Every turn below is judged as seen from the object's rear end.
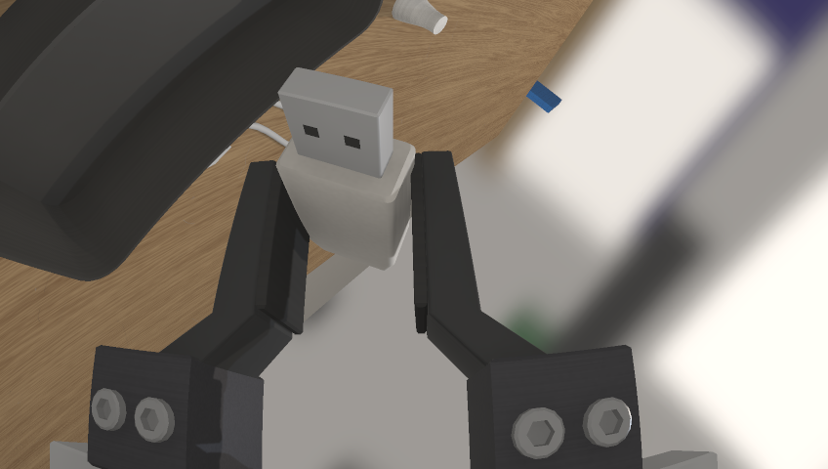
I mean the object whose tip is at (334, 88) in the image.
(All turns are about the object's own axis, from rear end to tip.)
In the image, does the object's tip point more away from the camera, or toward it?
Toward
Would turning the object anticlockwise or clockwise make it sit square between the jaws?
Clockwise
